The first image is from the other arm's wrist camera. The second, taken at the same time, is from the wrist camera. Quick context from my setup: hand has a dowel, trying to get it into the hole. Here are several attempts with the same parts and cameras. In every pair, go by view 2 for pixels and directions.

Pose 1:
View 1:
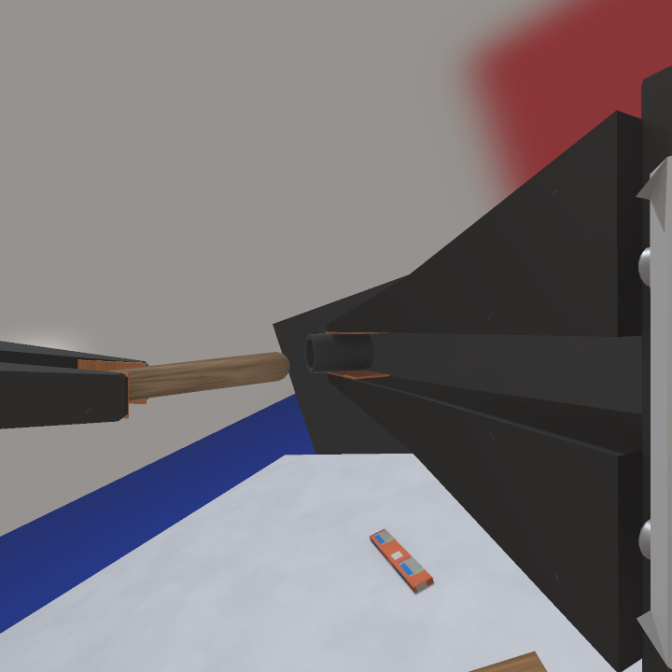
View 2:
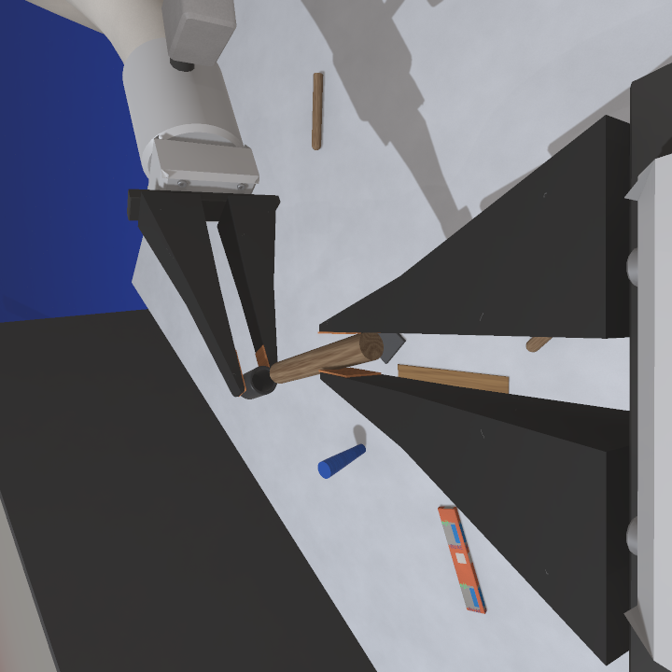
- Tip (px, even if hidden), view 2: (275, 374)
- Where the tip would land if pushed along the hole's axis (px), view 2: (270, 376)

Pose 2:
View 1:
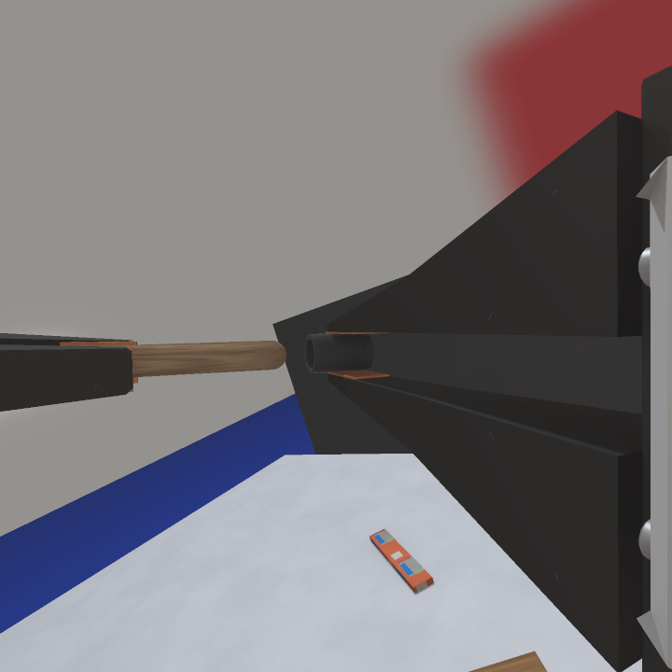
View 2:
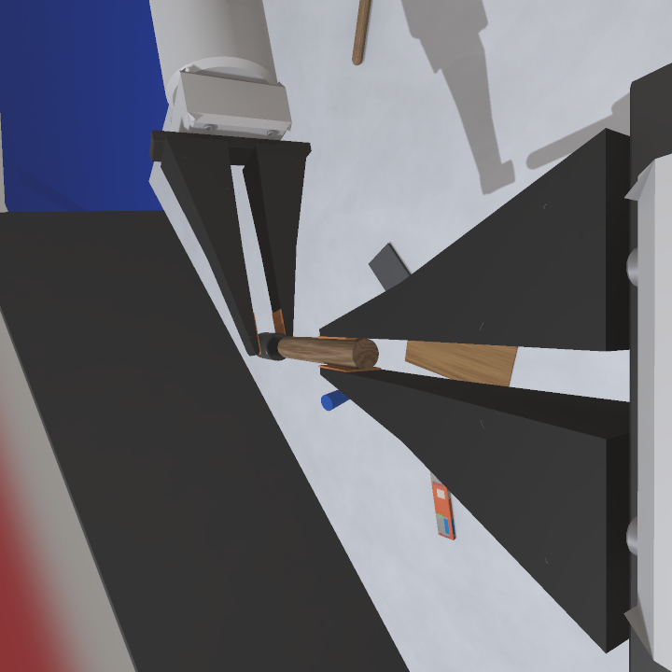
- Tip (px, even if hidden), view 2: (284, 346)
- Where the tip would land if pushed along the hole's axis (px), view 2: (278, 346)
